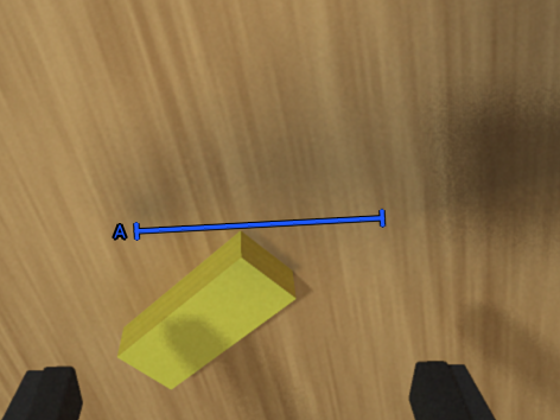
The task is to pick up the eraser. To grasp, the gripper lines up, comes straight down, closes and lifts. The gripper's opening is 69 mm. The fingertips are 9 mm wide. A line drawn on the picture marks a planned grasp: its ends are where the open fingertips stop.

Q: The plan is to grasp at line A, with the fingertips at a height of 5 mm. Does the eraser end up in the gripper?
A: No
